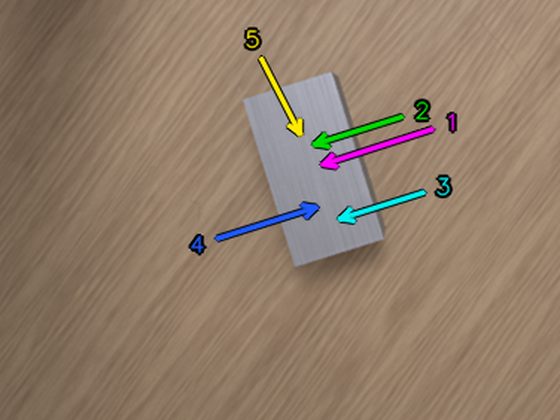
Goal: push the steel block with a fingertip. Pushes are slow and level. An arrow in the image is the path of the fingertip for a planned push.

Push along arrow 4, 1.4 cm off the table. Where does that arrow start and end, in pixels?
From (217, 238) to (316, 207)

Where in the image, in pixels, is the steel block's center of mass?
(317, 166)

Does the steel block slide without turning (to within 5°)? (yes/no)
no
